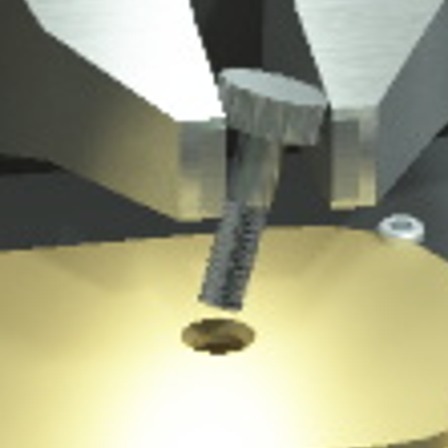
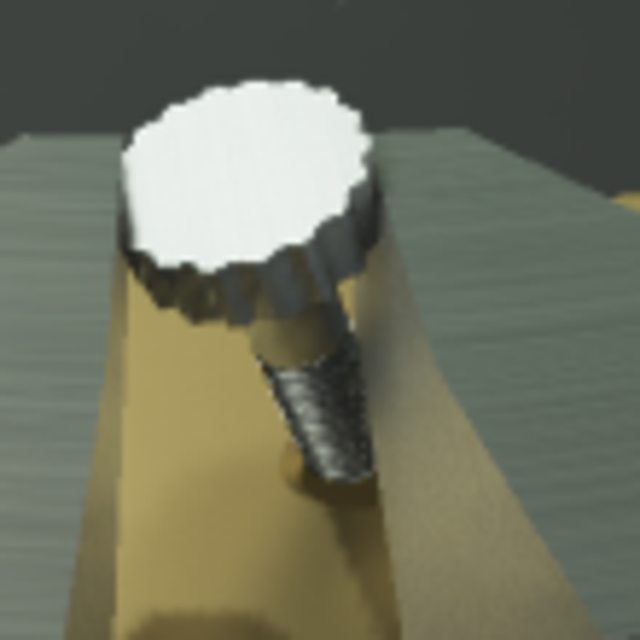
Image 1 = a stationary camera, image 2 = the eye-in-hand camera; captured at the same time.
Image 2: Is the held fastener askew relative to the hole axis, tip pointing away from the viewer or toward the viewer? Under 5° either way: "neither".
Away
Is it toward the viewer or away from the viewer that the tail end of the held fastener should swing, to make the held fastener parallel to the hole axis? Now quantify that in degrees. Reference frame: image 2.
13° away
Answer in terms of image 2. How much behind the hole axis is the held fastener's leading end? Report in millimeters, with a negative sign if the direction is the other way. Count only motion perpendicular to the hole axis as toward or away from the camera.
-2.1
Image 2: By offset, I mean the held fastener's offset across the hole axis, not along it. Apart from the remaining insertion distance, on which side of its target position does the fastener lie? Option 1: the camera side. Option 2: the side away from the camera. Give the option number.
1
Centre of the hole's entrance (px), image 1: [218, 336]
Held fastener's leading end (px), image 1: [219, 304]
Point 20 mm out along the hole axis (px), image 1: [219, 193]
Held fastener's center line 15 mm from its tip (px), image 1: [250, 190]
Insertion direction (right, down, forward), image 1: [0.03, 0.87, 0.49]
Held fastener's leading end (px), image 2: [349, 449]
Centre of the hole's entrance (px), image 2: [350, 462]
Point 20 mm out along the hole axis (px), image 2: [368, 238]
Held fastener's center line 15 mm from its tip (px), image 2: [295, 319]
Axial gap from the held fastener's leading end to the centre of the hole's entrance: 3.4 mm
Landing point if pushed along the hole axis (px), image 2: [346, 483]
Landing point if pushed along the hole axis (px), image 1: [219, 328]
